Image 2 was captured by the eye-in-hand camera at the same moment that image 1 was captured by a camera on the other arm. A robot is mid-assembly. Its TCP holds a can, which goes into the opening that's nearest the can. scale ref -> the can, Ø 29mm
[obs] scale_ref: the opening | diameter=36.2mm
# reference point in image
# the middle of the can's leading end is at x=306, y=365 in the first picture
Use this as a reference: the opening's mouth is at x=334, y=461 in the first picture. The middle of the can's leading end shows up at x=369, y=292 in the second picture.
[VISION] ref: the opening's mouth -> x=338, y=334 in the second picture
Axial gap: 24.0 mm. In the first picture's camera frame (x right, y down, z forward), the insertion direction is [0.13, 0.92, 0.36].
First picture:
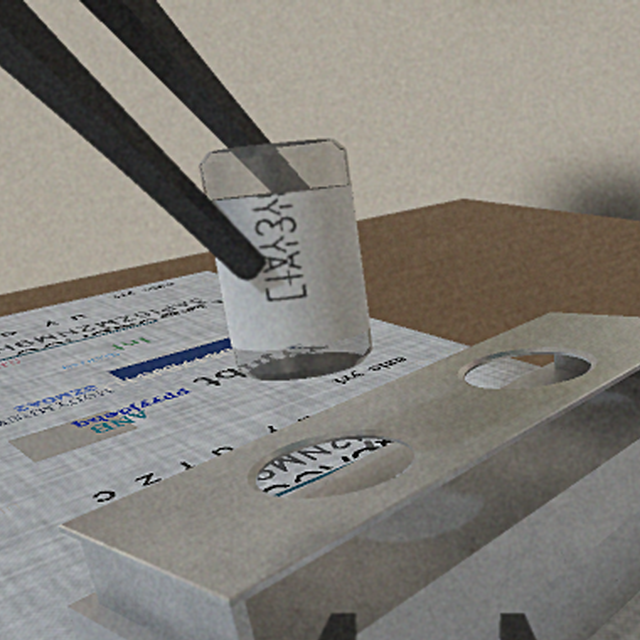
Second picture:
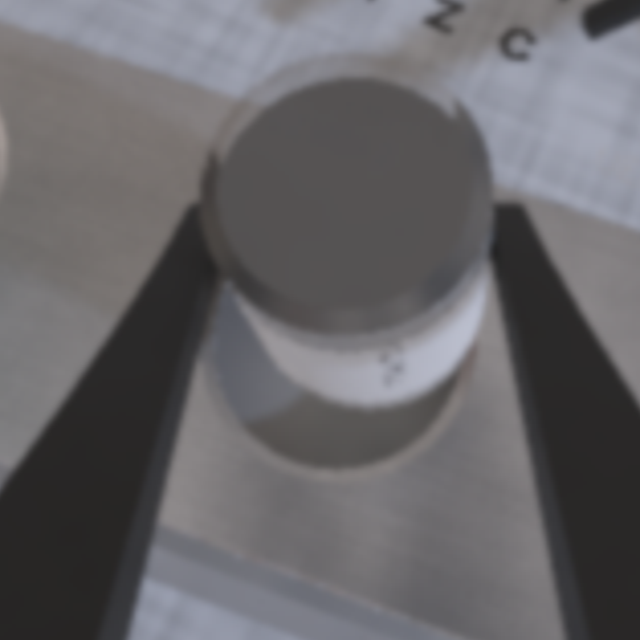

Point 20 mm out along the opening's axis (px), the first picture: x=319, y=376
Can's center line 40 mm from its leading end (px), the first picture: x=275, y=168
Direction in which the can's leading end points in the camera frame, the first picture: [0.10, 0.94, 0.32]
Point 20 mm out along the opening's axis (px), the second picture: x=334, y=301
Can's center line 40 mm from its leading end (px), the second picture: x=347, y=193
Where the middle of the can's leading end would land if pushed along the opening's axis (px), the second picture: x=369, y=333
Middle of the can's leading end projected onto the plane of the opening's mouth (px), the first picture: x=325, y=469

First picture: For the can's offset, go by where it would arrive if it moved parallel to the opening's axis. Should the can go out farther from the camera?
Yes

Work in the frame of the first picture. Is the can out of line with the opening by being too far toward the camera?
Yes

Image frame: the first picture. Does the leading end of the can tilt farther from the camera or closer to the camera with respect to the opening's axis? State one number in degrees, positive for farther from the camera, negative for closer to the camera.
-3

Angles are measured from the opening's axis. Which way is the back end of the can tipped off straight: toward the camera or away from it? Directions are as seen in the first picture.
The back end is tipped away from the camera.

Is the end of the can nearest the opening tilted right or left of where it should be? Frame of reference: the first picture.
left

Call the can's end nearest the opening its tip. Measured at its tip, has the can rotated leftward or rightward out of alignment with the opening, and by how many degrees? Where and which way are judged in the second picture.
Rightward, 3°

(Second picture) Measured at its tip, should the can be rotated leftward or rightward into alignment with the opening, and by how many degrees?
Leftward, 3°
